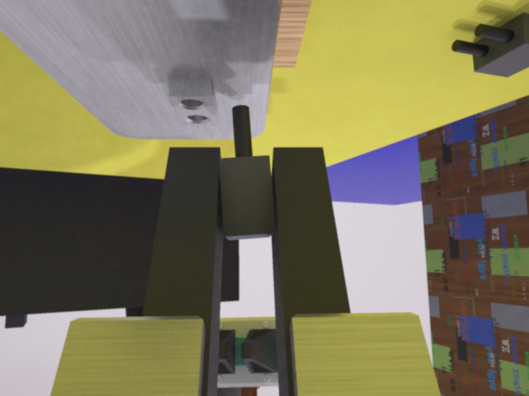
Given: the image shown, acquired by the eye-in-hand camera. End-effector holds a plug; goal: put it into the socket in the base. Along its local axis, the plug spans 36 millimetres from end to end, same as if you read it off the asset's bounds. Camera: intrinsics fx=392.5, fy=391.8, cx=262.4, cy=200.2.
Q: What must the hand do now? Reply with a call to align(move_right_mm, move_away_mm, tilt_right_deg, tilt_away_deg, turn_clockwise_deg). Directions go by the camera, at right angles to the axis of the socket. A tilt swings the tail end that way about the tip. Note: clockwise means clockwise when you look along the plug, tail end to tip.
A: align(-13.4, 2.1, -4, 0, 0)
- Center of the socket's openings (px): [194, 112]
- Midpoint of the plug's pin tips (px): [240, 115]
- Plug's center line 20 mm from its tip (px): [245, 182]
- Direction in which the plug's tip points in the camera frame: [-0.08, -0.99, 0.13]
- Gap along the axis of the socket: 0.0013 m
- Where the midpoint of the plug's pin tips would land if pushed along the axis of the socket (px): [240, 111]
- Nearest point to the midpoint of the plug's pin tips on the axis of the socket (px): [194, 116]
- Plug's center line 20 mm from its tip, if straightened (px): [241, 182]
